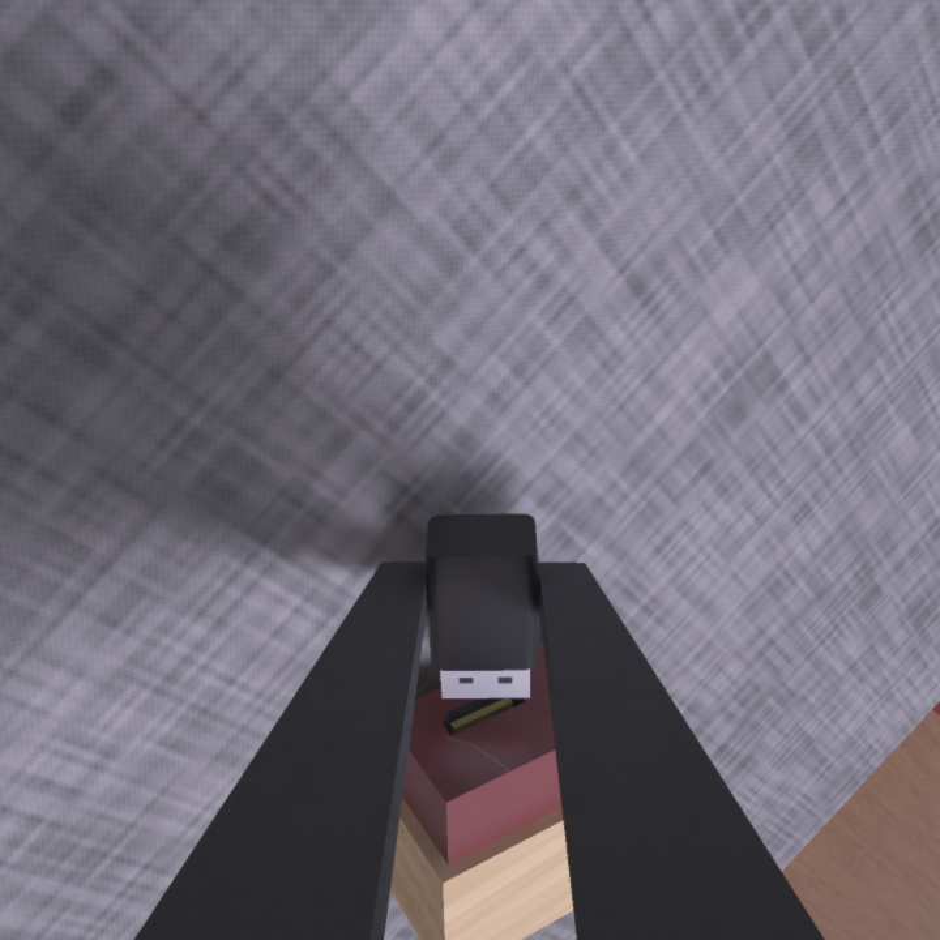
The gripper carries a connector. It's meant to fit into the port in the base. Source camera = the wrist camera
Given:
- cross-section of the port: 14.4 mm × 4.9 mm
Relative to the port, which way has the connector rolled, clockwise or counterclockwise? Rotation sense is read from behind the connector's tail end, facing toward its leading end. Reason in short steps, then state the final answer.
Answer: Across its leading end, its midline runs from (442, 689) to (529, 688)
Matched to the port, that would run from (448, 706) to (522, 671)
So it's rolled about 32° clockwise
So: Clockwise
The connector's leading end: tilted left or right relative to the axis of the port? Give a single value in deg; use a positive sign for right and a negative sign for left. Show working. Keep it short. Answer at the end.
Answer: Leading end at (486, 688)
30 mm back along its center line: (481, 543)
If it were straight, that would be at (486, 541)
The difference has a component of 4.4 px left
At about 6.89 px/mm, that's 4.4 / 6.89 = 0.6 mm
Its tail end leans asin(0.6 / 30) = 1° that way, so its leading end points right
So: +1
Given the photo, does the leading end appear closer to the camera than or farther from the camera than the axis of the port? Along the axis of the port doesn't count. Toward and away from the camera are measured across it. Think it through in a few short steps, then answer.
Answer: Leading end at (486, 688), port at (481, 709)
Gap along the axis ≈ 5.6 mm
Pushed straight in, it lands at (486, 713)
Its miss has a component of 4.0 px closer to the camera
Scale that way ≈ 4.56 px/mm
Offset = 4.0 / 4.56 = 0.9 mm
So: Closer
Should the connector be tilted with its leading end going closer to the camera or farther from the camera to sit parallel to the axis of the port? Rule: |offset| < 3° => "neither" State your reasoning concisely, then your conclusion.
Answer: If it were straight, the connector would be seen about 44° from end-on
It's seen about 43° from end-on
Its tail end leans 44 - 43 = 1° closer to the camera, so its leading end points farther from the camera
So: neither
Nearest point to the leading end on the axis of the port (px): (481, 684)
